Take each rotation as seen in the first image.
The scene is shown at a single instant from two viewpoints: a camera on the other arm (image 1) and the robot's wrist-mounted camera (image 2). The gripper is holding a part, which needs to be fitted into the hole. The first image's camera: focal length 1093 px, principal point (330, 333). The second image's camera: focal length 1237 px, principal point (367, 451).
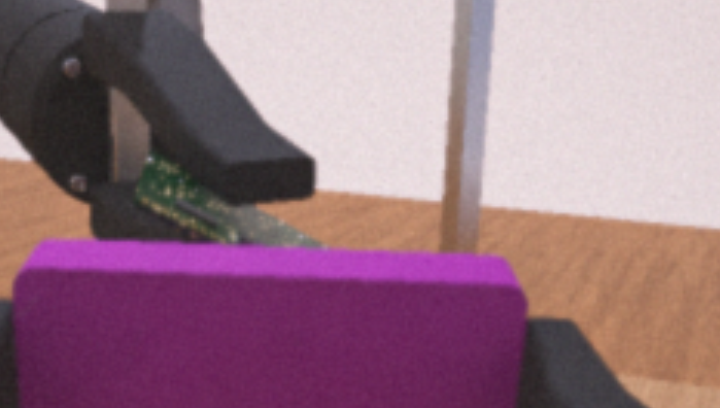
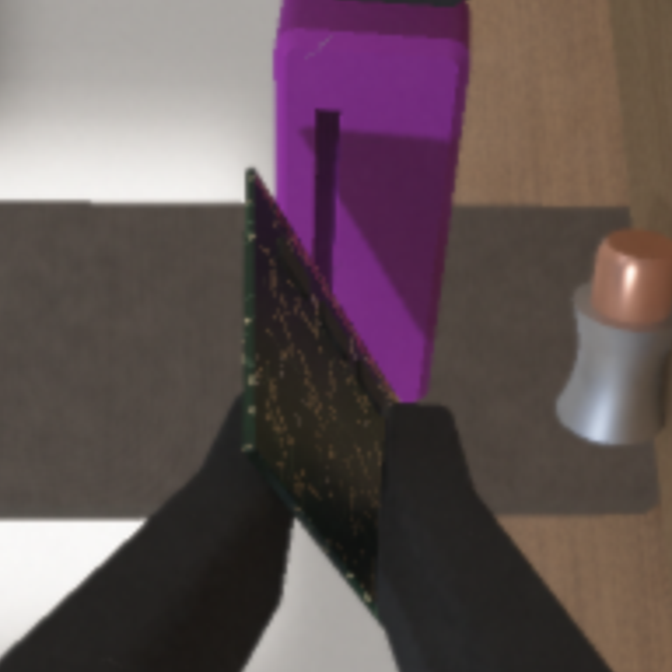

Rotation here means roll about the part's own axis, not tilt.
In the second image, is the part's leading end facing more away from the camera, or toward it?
Away
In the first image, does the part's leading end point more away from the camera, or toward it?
Toward
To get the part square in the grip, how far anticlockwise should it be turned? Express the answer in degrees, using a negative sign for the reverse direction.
+28
